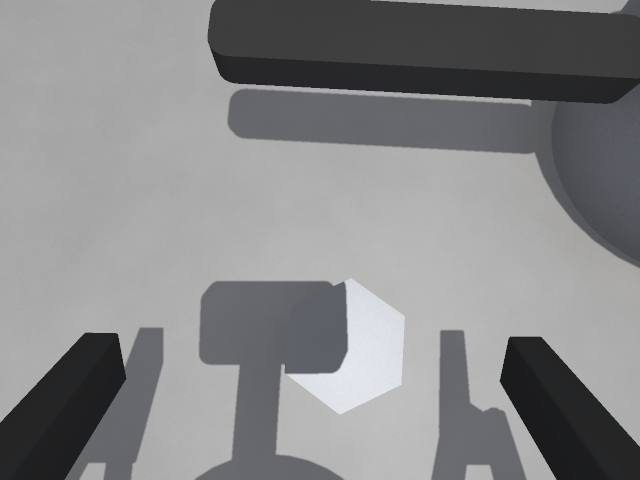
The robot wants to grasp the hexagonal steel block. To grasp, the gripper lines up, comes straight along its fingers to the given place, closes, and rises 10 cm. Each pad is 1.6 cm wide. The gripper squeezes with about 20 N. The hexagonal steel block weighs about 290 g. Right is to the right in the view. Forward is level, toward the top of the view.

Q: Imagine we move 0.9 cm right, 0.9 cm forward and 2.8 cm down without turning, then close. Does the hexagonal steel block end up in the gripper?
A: Yes.
